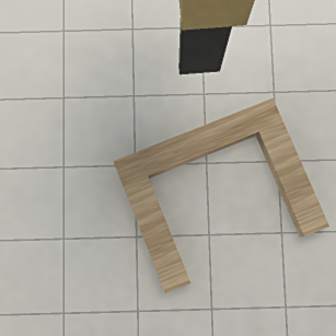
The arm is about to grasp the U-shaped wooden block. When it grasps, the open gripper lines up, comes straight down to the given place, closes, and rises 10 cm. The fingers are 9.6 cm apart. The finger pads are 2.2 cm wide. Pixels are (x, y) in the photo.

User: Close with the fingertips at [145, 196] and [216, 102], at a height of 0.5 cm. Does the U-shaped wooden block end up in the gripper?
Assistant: No
